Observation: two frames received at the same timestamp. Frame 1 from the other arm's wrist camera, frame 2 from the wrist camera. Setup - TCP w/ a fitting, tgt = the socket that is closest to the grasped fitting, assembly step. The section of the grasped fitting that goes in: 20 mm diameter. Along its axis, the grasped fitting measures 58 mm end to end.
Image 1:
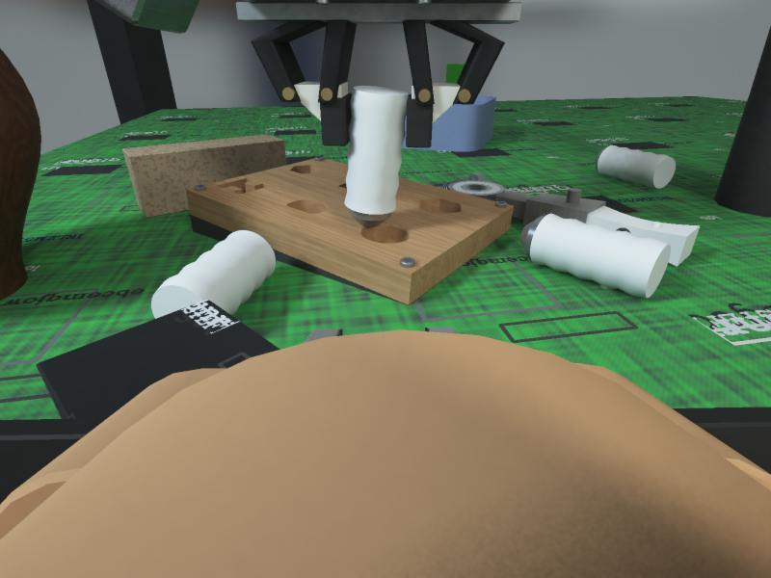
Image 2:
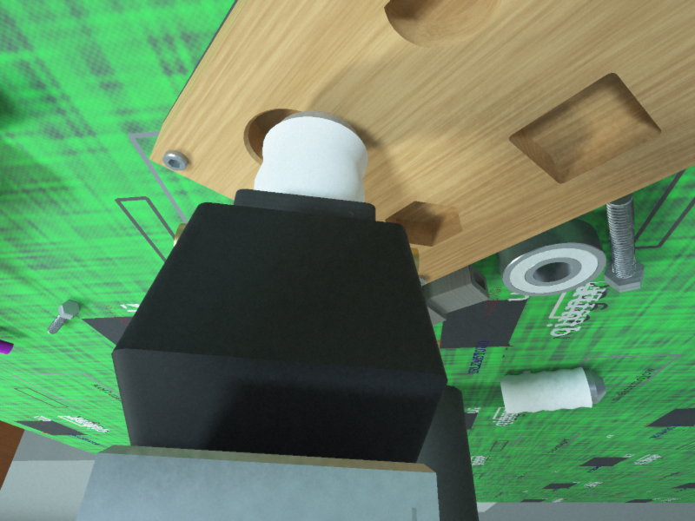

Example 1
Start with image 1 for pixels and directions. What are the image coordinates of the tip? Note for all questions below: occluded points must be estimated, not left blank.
(368, 223)
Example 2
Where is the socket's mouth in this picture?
(386, 232)
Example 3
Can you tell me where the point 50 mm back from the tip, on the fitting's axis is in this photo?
(378, 111)
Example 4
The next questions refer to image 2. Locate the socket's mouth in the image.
(289, 145)
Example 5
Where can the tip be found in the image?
(320, 125)
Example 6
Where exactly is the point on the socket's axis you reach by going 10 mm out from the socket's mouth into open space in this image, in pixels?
(284, 175)
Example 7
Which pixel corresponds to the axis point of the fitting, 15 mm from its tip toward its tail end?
(312, 175)
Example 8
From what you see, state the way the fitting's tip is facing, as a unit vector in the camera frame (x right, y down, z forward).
[0.09, -0.88, 0.47]
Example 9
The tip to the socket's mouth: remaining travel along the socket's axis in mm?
1.0 mm
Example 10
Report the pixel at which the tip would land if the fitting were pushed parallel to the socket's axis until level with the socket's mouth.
(320, 122)
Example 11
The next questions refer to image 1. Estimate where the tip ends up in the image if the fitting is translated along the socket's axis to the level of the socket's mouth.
(368, 225)
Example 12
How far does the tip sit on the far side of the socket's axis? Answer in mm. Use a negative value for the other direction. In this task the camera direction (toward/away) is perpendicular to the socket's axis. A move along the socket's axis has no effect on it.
7.8
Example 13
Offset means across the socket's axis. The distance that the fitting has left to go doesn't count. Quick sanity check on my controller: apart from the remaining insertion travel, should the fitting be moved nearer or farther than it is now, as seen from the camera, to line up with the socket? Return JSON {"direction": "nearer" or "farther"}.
{"direction": "nearer"}
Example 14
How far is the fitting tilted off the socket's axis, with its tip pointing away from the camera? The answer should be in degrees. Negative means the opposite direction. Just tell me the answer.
2
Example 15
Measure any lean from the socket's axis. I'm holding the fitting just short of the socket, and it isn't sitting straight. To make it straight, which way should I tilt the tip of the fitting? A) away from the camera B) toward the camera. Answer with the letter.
B
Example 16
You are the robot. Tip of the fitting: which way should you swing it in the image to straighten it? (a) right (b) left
a
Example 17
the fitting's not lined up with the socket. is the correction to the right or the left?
to the right
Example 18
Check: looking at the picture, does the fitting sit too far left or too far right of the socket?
Too far left
